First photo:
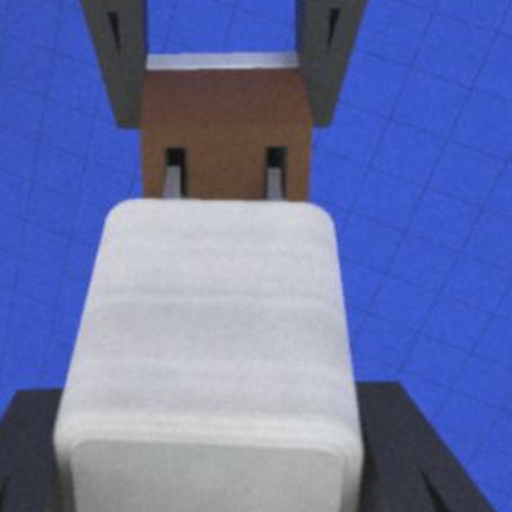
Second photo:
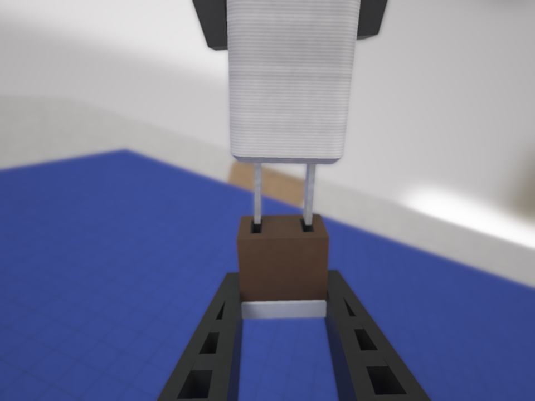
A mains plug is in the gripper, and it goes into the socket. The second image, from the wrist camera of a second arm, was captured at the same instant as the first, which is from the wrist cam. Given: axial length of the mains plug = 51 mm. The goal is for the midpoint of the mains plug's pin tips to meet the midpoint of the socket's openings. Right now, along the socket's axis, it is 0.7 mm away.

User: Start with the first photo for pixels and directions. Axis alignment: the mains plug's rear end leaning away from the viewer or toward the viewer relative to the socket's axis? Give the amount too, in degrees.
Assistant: 1° away
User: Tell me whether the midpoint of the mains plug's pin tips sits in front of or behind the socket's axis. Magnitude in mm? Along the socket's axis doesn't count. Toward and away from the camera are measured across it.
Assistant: 2 mm behind
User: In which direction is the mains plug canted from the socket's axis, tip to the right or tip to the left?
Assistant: right
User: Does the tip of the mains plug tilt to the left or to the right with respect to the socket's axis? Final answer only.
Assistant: right
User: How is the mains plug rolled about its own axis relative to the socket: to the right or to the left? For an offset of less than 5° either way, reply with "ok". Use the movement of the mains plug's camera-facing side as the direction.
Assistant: ok
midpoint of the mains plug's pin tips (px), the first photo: (223, 187)
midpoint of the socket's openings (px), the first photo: (225, 173)
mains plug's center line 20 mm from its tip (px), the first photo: (218, 282)
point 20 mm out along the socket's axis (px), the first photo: (230, 263)
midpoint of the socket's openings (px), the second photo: (281, 225)
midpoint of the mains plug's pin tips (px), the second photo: (282, 220)
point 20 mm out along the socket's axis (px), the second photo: (280, 147)
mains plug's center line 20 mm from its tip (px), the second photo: (285, 142)
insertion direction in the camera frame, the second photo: [0.03, 0.93, 0.36]
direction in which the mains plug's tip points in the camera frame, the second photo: [-0.02, 0.94, 0.35]
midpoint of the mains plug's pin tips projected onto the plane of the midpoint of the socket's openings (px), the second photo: (282, 222)
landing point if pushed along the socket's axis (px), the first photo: (223, 184)
